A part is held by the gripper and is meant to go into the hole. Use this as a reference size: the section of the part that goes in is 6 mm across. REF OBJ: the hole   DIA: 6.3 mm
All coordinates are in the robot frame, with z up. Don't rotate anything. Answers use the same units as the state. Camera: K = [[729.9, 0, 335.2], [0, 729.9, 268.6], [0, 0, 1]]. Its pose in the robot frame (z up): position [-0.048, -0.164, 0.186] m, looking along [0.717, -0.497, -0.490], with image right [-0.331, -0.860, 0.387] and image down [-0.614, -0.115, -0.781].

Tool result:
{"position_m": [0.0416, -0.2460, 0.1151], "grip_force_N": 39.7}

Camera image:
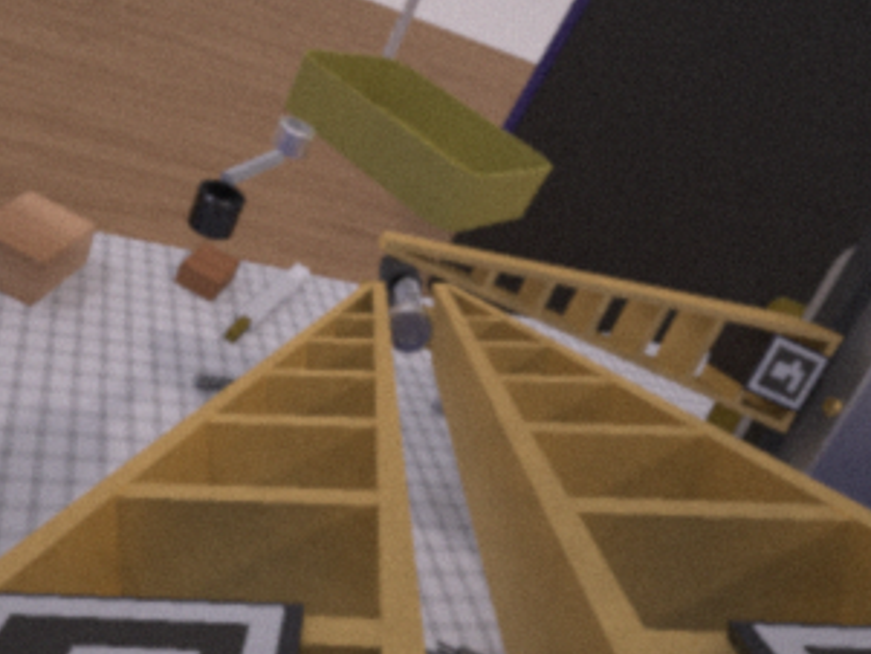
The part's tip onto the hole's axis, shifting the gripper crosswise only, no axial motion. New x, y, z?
[0.0413, -0.2454, 0.1134]
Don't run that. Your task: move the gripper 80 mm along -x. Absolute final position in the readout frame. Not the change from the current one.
[-0.0384, -0.2460, 0.1151]
